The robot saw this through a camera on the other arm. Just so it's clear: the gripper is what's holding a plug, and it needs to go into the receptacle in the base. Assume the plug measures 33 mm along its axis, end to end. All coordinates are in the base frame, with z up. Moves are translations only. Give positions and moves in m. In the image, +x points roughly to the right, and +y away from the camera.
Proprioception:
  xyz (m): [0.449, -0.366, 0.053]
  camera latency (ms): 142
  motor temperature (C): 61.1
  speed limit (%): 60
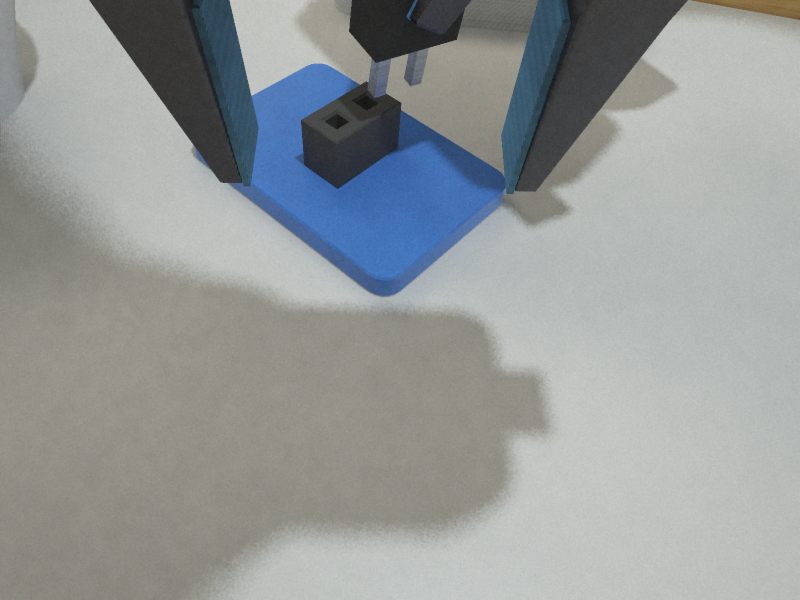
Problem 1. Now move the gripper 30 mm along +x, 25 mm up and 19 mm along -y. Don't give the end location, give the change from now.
[0.030, -0.019, 0.025]

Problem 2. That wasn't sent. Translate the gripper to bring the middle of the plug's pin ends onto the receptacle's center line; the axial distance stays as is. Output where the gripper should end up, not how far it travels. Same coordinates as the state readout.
[0.437, -0.371, 0.053]
